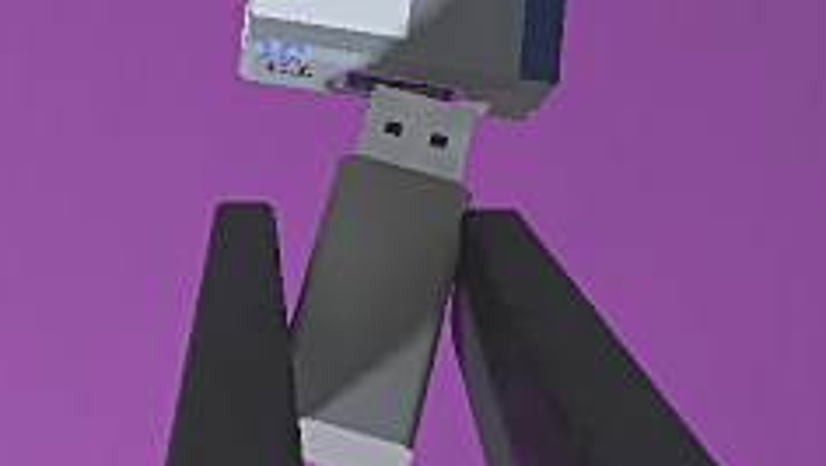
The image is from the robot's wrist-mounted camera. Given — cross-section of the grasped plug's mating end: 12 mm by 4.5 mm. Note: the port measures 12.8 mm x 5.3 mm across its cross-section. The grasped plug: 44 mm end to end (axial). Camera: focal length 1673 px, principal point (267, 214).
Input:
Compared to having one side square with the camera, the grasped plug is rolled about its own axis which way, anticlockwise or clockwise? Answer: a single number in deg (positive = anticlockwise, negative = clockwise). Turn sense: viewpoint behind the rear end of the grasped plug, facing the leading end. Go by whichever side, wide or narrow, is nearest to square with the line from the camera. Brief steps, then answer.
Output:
Across its leading end, its midline runs from (372, 92) to (472, 120)
Square to the camera, that would run from (372, 93) to (473, 119)
So it's rolled about 2° clockwise
Final answer: -2

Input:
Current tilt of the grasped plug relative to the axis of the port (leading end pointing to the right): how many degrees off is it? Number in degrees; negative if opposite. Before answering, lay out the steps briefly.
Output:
Leading end at (422, 106)
30 mm back along its center line: (365, 326)
If it were straight, that would be at (395, 362)
The difference has a component of 34.3 px to the left
At about 9.22 px/mm, that's 34.3 / 9.22 = 3.7 mm
Its rear end leans asin(3.7 / 30) = 7° that way, so its leading end points to the right
Final answer: +7

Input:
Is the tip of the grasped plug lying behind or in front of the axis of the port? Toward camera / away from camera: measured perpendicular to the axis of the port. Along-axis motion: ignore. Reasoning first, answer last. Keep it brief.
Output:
Leading end at (422, 106), port at (399, 87)
Gap along the axis ≈ 2.7 mm
Pushed straight in, it lands at (425, 84)
Its miss has a component of 5.6 px toward the viewer
Scale that way ≈ 2.75 px/mm
Offset = 5.6 / 2.75 = 2.0 mm
Final answer: In front

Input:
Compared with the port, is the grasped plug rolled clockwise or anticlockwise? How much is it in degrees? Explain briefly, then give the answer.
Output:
Across its leading end, its midline runs from (372, 92) to (472, 120)
Matched to the port, that would run from (373, 90) to (472, 122)
So it's rolled about 3° anticlockwise
Final answer: Anticlockwise, 3°

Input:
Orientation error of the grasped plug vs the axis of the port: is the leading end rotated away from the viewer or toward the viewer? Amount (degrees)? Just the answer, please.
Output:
Away, 19°
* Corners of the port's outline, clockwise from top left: (349, 72), (457, 89), (447, 102), (342, 86)
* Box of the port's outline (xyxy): [342, 72, 457, 102]
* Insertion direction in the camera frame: [0.12, -0.96, 0.24]
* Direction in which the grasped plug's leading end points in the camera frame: [0.25, -0.81, 0.52]
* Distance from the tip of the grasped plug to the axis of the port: 3.6 mm
